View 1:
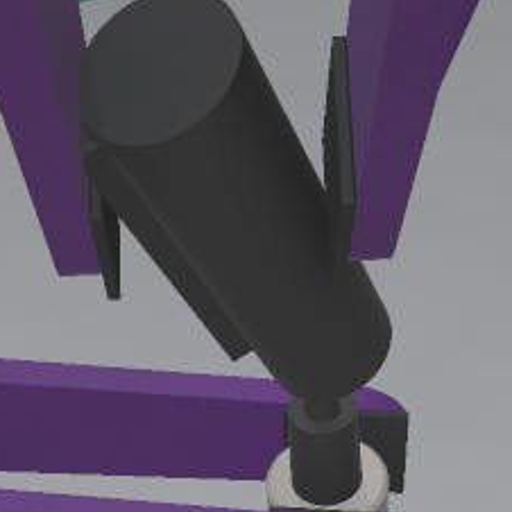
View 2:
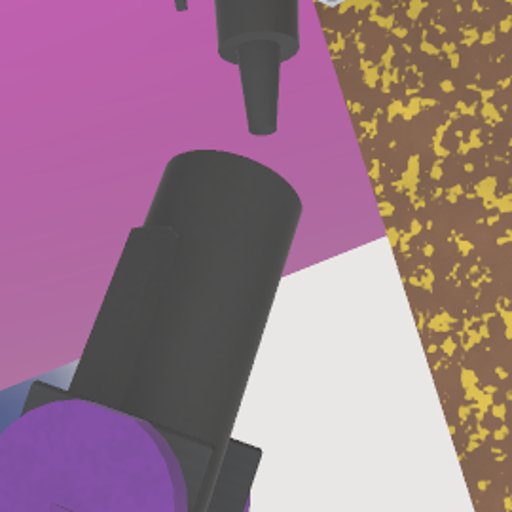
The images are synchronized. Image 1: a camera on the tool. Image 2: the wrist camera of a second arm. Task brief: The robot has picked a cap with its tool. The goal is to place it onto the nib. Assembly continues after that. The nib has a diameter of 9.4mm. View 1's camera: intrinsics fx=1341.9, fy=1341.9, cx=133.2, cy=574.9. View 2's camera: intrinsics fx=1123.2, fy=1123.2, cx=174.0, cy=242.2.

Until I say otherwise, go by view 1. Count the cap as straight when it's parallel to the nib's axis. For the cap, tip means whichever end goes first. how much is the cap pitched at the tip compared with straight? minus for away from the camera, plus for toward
-17°
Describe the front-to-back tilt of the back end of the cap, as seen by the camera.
Leaning toward the camera
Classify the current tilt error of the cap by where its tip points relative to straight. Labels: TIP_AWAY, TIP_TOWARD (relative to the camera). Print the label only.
TIP_AWAY
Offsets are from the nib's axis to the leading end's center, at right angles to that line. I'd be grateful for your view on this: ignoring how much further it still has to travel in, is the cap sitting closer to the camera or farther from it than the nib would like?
closer
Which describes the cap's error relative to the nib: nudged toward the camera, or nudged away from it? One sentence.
It's nudged toward the camera.
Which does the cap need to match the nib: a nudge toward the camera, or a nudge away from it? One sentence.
It needs a nudge away from the camera.
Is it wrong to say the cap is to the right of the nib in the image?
No
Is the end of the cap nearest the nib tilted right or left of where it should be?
right
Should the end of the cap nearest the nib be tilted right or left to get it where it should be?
left
